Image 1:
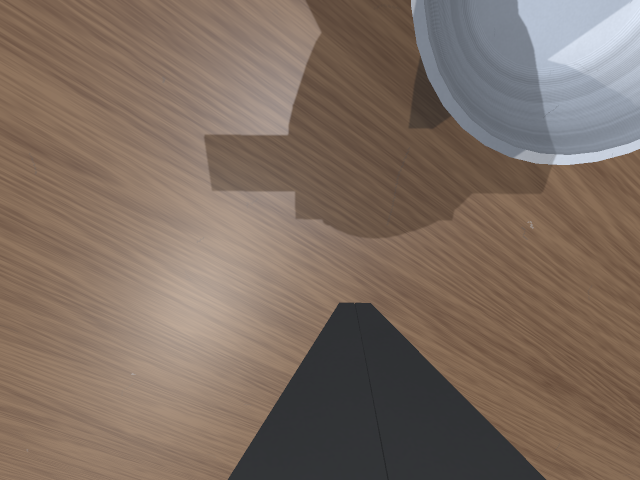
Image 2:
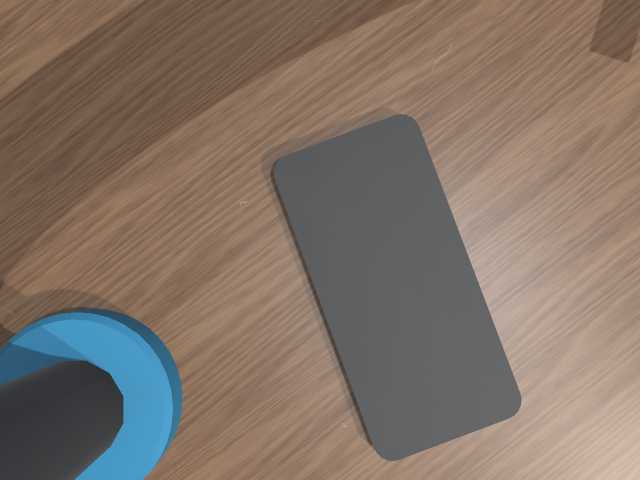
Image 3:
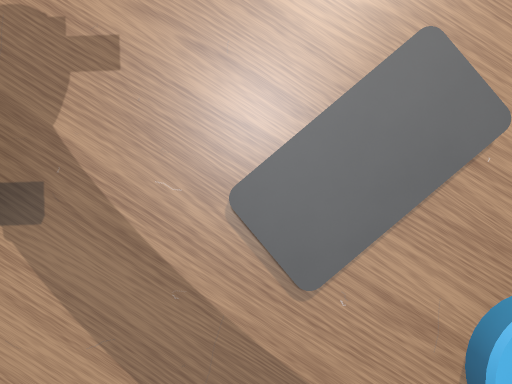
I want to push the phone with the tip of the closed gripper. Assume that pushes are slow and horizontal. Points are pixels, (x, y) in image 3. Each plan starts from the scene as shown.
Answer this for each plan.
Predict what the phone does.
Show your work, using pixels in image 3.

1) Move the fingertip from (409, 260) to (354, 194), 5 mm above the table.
Center of mass: (367, 159)
Looking along the push, its line passes 19 mm left of the center of mass.
Pushing on the left turns it clockwise.
Answer: It slides, and turns clockwise by about 20° (seen from above).

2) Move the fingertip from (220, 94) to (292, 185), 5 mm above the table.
Center of mass: (367, 159)
Looking along the push, its line passes 44 mm right of the center of mass.
Pushing on the right turns it counterclockwise.
Answer: It slides, and turns counterclockwise by about 15° (seen from above).

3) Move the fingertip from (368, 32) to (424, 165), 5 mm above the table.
Center of mass: (367, 159)
Looking along the push, its line passes 29 mm left of the center of mass.
Pushing on the left turns it clockwise.
Answer: It slides, and turns clockwise by about 40° (seen from above).

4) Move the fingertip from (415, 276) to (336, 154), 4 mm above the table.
Center of mass: (367, 159)
Looking along the push, its line passes 13 mm left of the center of mass.
Pushing on the left turns it clockwise.
Answer: It slides, and turns clockwise by about 30° (seen from above).

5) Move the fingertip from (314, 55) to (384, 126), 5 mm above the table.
Center of mass: (367, 159)
Looking along the push, its line passes 20 mm left of the center of mass.
Pushing on the left turns it clockwise.
Answer: It slides, and turns clockwise by about 20° (seen from above).
